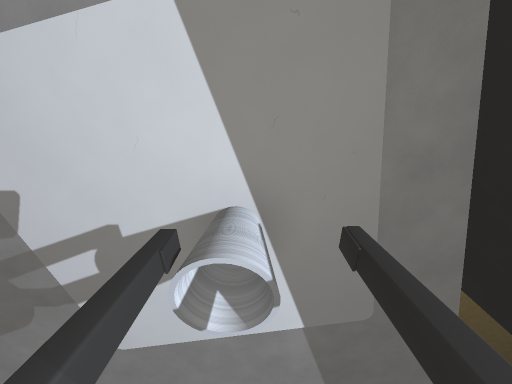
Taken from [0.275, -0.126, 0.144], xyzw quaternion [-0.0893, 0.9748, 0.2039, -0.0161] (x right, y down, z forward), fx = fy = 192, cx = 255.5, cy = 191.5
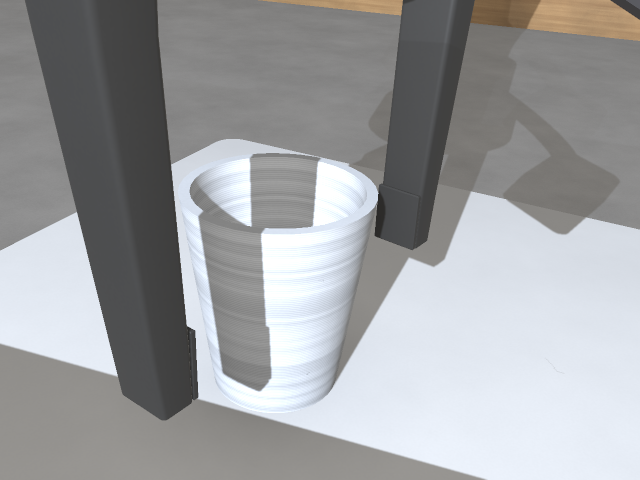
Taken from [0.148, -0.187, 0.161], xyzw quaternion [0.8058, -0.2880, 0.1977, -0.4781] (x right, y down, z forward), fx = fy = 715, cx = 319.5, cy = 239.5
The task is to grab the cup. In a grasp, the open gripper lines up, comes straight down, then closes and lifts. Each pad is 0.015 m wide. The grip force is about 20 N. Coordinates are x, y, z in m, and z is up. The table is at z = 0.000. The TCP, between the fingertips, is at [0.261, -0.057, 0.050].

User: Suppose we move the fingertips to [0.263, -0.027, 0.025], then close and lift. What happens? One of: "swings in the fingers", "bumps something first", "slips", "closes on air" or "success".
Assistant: success

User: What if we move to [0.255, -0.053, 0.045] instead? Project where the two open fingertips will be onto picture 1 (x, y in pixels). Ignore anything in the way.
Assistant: [191, 240] and [343, 237]

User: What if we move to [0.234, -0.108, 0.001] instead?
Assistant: [241, 147] and [373, 145]

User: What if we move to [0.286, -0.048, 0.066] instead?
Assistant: [119, 264] and [300, 262]
